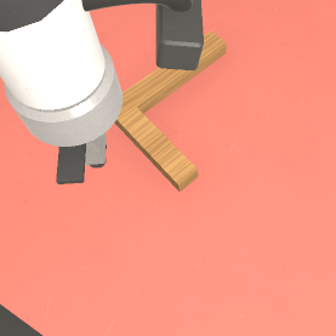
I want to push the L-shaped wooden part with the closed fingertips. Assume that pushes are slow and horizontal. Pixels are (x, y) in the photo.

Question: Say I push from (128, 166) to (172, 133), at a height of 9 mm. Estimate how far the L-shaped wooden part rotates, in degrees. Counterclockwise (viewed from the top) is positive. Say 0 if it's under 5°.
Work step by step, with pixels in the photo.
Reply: In the photo, it goes mostly right.
The center of mass is at (164, 104).
The push's line passes below the center of mass.
Pushing right, below the center of mass, turns it counterclockwise.
Answer: 16
